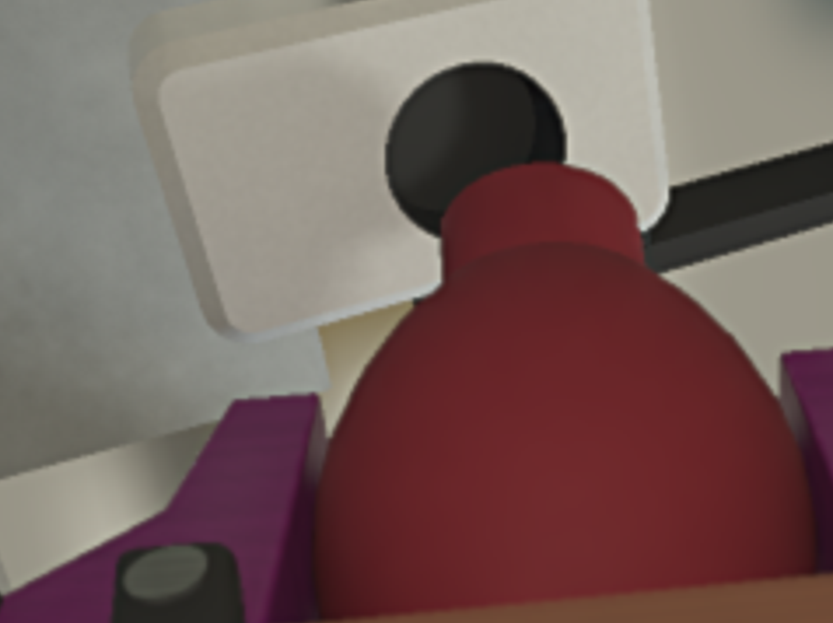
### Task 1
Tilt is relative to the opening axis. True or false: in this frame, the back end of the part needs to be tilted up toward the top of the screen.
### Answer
True

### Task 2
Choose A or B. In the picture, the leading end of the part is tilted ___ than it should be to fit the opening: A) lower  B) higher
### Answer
B

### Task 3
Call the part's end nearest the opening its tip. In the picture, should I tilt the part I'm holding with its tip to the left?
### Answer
Yes

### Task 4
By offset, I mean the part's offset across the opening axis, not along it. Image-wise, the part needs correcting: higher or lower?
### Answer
Higher

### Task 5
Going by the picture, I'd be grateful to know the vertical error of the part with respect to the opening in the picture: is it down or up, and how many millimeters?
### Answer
Down, 2.3 mm

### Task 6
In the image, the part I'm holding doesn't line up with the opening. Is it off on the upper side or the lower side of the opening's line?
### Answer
lower

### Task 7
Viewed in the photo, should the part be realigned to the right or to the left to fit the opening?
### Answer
Left

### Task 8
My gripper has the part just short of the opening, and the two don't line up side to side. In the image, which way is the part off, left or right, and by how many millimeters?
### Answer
Right, 1.4 mm

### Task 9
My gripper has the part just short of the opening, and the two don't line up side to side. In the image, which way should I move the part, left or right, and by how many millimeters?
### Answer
Left, 1.4 mm
